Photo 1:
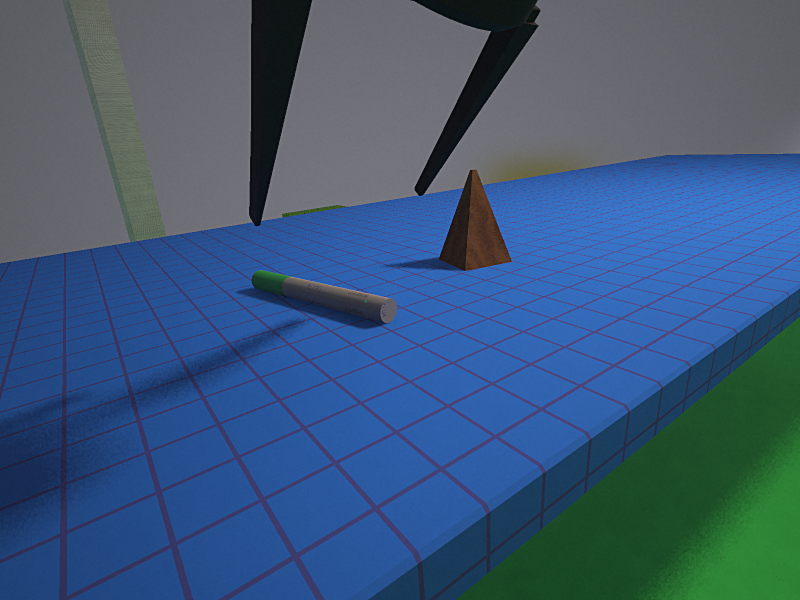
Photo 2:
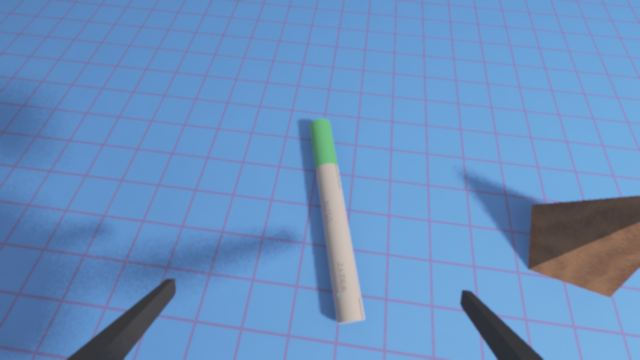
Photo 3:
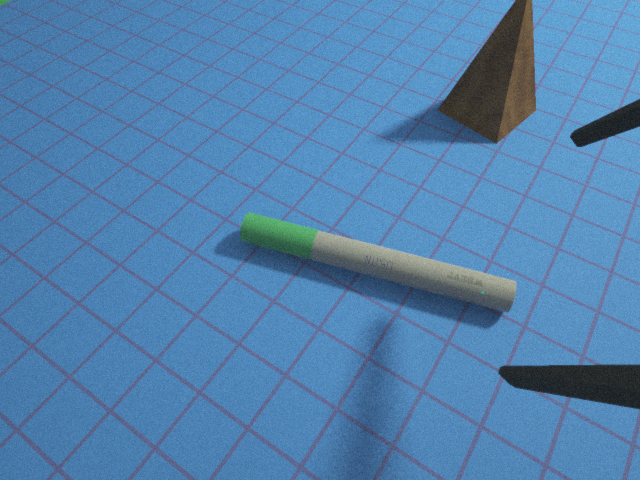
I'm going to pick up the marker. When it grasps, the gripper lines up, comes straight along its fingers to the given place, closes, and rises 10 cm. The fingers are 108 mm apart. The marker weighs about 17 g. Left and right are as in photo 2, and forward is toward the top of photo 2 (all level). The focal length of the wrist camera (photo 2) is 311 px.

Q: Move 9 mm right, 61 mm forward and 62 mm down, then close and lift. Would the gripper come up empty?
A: Yes
